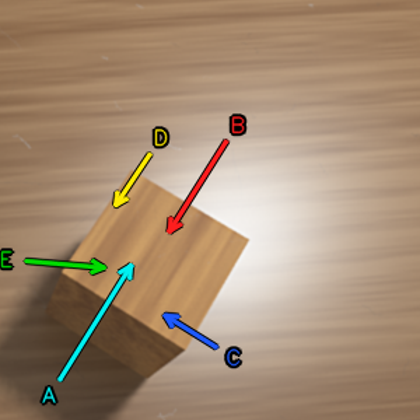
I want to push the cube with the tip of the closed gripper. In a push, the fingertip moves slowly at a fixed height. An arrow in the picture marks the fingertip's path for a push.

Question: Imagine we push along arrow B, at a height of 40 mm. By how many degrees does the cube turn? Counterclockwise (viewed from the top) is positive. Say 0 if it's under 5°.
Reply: 0
